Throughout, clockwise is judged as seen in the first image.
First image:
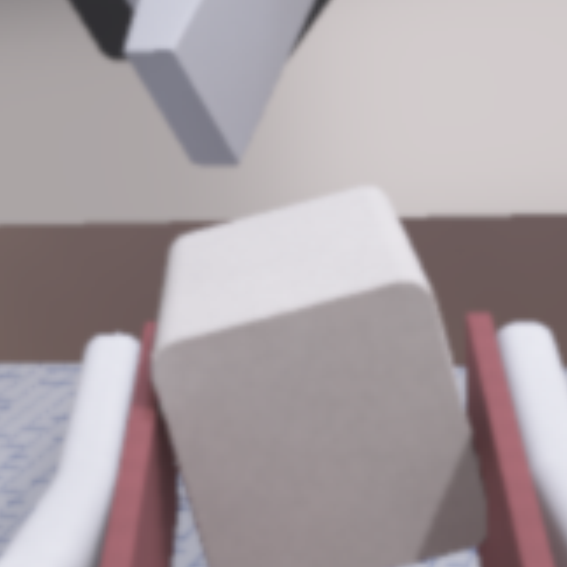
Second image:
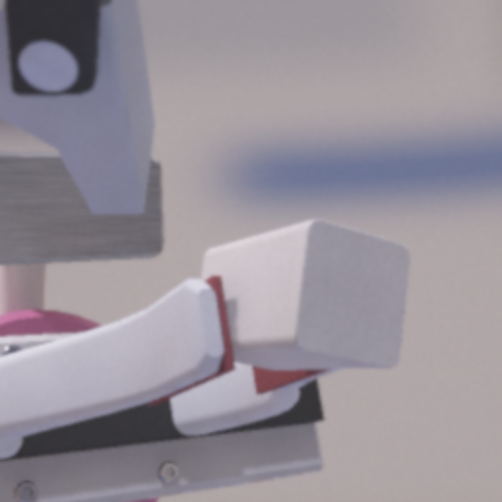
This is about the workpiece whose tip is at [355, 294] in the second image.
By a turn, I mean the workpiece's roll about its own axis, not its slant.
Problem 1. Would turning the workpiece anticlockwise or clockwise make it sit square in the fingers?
Clockwise

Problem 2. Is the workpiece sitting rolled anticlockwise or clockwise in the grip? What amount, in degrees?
Anticlockwise, 13.3°
